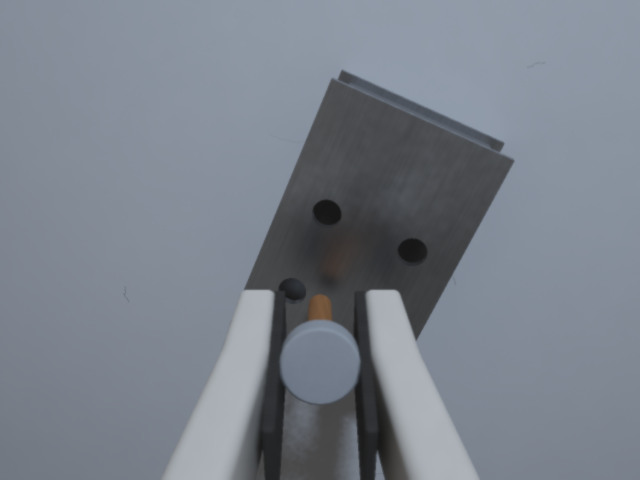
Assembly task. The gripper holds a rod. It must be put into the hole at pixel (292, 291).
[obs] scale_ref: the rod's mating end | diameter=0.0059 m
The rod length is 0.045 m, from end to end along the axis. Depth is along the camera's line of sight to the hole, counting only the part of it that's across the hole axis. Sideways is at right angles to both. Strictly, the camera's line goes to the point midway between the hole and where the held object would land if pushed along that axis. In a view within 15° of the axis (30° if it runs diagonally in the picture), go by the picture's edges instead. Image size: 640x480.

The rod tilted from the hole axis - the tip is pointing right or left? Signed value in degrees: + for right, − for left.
-4
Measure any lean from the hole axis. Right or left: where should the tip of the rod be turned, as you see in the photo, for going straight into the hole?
right
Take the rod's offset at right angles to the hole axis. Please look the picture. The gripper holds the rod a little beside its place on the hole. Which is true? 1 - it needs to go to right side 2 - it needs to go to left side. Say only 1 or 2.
2
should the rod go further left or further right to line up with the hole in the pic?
further left
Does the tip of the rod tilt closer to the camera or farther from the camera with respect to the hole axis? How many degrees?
12° farther
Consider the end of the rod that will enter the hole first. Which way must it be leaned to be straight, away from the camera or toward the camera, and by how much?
Toward the camera, 12°
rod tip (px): (319, 305)
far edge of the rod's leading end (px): (316, 315)
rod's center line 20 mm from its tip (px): (319, 328)
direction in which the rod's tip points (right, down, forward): [0.00, -0.17, 0.99]
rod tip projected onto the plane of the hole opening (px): (324, 293)
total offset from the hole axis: 8.8 mm
